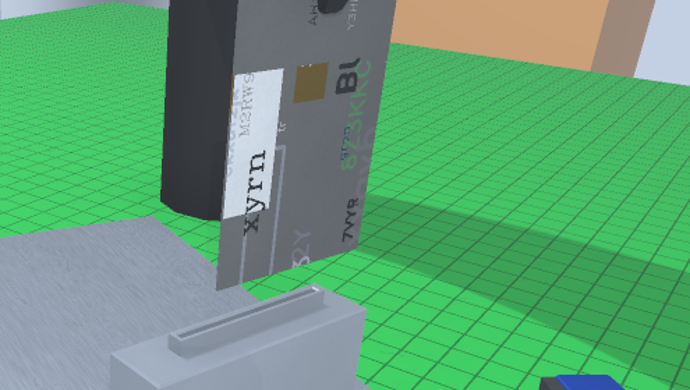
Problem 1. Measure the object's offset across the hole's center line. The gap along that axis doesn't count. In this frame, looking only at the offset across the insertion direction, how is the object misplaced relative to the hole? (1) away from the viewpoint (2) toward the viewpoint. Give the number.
2
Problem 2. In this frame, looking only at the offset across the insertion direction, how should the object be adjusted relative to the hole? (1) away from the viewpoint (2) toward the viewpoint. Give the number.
1
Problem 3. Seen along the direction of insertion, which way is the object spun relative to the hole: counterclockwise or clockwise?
It's spun clockwise.
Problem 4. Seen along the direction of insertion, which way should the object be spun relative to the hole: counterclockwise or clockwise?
It should be spun counterclockwise.
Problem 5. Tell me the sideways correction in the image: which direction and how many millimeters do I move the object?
Left, 9.8 mm
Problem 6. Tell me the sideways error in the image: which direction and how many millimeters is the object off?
Right, 9.8 mm
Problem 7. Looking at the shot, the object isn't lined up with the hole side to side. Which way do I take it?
Left
